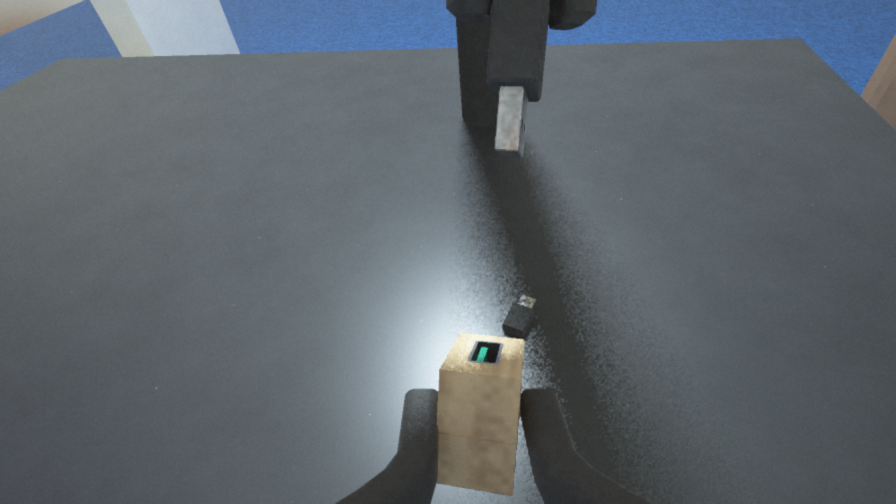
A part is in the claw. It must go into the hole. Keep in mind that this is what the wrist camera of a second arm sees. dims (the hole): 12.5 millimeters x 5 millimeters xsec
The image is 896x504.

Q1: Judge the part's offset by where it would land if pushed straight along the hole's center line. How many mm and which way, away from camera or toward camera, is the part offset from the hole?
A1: 2 mm away from the camera.
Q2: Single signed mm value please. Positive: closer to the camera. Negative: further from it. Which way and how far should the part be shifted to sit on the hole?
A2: 2
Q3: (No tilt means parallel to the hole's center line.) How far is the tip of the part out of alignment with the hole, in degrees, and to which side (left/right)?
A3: 1.7 degrees, left
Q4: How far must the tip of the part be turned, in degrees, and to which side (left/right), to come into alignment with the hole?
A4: 1.7 degrees, right
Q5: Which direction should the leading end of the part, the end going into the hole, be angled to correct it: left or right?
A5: right
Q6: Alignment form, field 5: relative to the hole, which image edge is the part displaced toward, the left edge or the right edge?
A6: Right edge
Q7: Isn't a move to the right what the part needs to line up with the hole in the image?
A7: No
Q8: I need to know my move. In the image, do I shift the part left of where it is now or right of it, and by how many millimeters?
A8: Left of it, 2 mm
